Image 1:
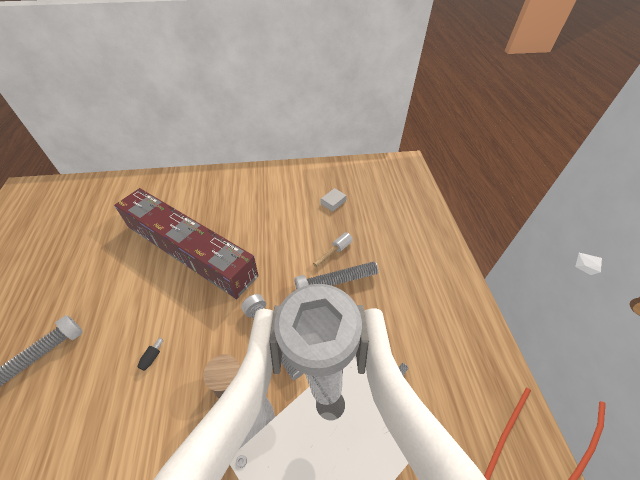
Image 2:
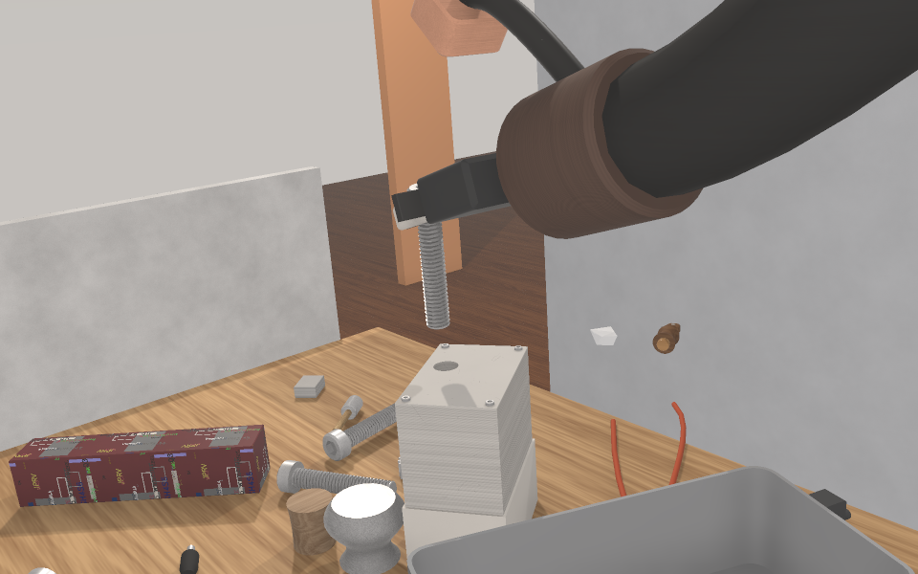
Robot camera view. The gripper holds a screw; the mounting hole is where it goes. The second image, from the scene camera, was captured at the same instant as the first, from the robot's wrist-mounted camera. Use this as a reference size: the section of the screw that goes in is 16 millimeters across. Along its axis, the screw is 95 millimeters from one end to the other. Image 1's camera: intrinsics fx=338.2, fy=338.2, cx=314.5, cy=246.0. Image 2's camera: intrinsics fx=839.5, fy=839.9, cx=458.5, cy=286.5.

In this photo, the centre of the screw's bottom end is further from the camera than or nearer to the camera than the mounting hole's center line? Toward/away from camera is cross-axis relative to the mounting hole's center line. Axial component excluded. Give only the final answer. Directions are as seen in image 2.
nearer

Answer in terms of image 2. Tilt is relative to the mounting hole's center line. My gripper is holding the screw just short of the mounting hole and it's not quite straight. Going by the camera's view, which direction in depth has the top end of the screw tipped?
Toward the camera

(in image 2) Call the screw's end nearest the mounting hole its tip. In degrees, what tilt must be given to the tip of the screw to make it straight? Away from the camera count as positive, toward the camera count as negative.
-6.1°
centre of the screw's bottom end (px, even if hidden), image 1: (326, 388)
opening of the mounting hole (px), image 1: (330, 404)
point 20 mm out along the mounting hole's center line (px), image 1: (331, 394)
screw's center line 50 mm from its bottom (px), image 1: (323, 363)
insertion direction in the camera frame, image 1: [0.00, 0.62, 0.78]
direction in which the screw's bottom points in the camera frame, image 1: [0.06, 0.55, 0.83]
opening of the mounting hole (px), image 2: (445, 366)
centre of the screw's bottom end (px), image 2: (438, 324)
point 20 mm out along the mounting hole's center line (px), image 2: (443, 338)
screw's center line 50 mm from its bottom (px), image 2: (432, 254)
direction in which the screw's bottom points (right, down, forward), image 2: [0.07, 0.92, 0.39]
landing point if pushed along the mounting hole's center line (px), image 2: (441, 367)
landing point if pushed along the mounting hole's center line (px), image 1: (325, 404)

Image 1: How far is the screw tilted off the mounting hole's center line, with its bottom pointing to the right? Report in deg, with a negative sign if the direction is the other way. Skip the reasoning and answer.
+3.3

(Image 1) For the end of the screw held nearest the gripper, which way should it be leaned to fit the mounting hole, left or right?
right
